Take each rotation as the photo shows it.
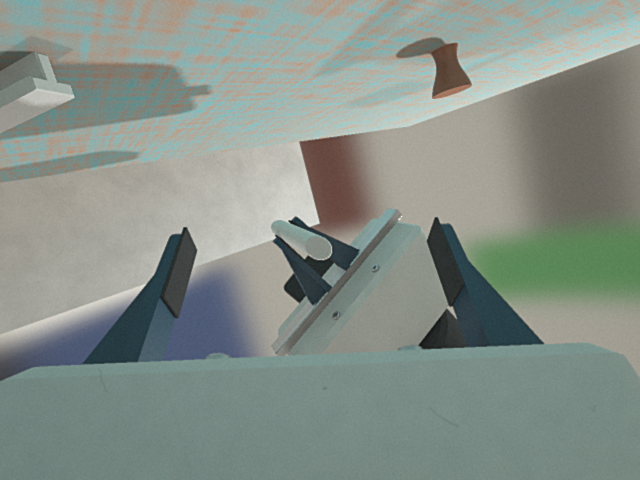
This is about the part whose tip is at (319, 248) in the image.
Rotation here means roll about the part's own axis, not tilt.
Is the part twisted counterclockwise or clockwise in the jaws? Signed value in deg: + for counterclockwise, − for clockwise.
15
